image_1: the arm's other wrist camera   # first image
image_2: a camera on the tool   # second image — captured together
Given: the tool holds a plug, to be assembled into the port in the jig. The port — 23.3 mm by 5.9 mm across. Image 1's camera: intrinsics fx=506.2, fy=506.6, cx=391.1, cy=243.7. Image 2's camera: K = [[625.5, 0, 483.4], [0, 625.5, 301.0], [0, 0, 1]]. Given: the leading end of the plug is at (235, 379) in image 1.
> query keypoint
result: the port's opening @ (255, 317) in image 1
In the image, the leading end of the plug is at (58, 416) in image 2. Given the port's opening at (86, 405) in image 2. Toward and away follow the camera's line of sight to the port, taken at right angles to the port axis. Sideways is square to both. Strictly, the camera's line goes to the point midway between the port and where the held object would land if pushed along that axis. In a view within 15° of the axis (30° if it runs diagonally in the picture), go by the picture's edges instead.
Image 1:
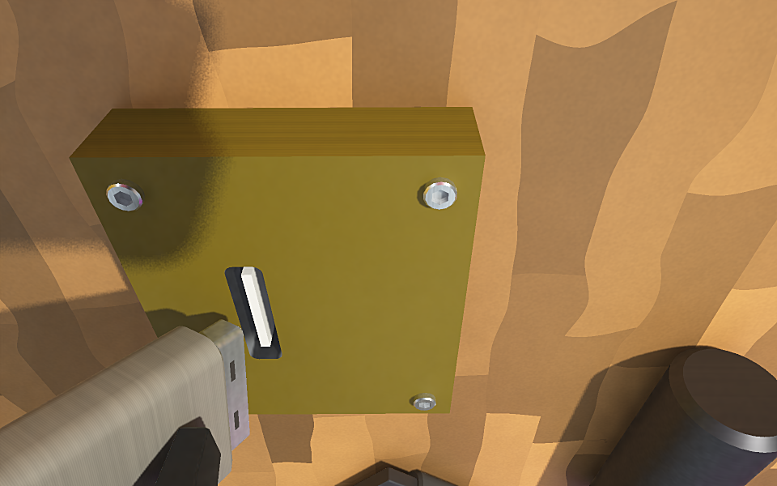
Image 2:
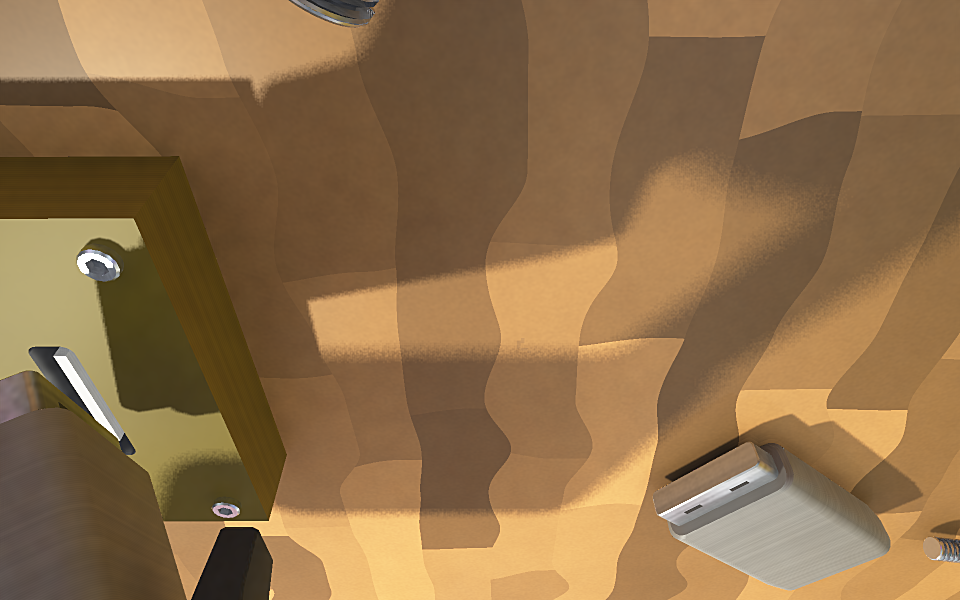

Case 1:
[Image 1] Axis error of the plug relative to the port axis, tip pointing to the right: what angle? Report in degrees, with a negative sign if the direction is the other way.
34
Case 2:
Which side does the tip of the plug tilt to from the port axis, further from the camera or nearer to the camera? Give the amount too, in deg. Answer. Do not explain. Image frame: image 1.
further, 7°
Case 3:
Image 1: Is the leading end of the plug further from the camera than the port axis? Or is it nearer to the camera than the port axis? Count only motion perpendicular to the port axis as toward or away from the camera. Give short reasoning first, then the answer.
Image 1: tip at (235, 379), port at (255, 317)
Image 2: tip at (58, 416), port at (86, 405)
Let g be the gap along the axis, d the offset away from image 1's camera, and s the offset to the right in image 1
s ≈ -0.6 mm
In image 1 it looks 10.6 mm out along the axis: 0.78 g + 0.63 d = 10.6
In image 2 it looks 2.3 mm out along the axis: 0.84 g - 0.51 d + 0.18 s = 2.3
Solving: g = 7.5 mm, d = 7.6 mm
=> further
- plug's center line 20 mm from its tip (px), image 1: (126, 463)
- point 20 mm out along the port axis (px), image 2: (4, 543)
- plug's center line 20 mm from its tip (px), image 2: (95, 571)
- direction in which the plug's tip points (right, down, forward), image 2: [-0.49, -0.75, 0.43]
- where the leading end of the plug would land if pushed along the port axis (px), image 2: (87, 371)
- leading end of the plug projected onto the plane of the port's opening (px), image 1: (245, 343)
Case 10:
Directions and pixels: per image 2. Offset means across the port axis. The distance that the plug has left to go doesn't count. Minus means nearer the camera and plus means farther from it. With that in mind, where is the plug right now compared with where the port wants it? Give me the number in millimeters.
-7.4 mm
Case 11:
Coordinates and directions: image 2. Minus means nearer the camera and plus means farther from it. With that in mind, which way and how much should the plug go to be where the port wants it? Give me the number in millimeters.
+7.4 mm
